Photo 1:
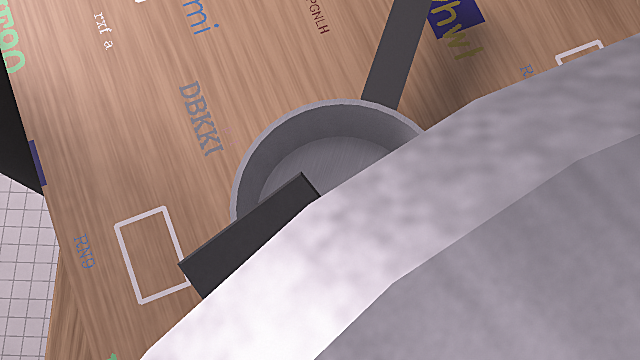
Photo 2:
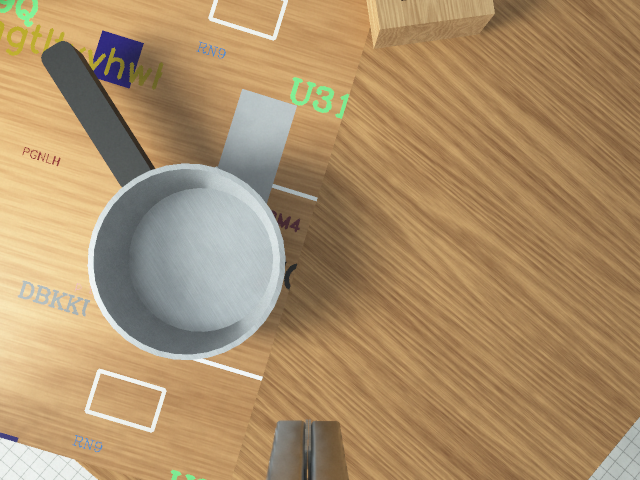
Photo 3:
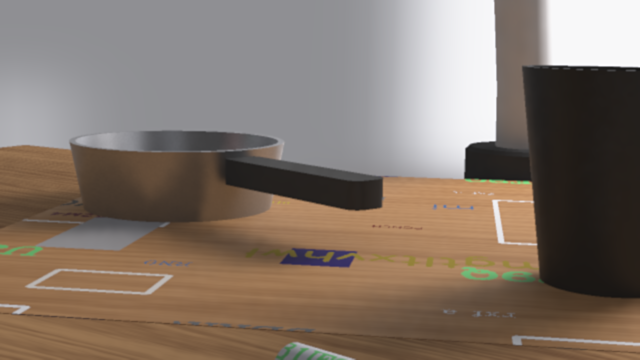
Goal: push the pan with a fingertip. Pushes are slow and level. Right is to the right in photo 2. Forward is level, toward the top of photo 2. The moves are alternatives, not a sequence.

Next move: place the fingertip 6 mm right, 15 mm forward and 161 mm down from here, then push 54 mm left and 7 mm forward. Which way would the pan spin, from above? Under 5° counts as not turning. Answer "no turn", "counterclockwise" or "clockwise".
clockwise

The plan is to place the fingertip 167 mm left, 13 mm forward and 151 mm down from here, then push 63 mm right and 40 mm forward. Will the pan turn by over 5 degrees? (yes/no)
no
